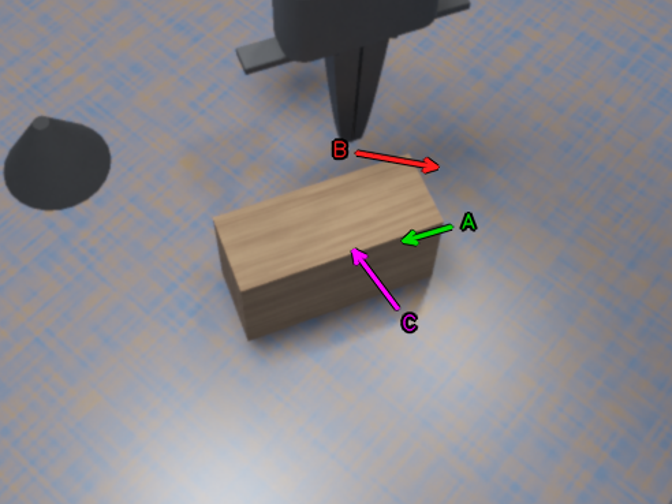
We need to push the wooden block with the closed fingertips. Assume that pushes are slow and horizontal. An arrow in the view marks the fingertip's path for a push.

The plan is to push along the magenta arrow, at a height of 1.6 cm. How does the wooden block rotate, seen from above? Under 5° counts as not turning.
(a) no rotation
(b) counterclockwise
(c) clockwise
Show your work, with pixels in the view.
The push goes from [397, 308] to [354, 251].
In the view, it goes mostly up.
The center of mass is at [327, 248]. Projected to the push's height, it's at [327, 262].
The push's line passes right of the center of mass.
Pushing up, right of the center of mass, turns it counterclockwise.
Answer: b
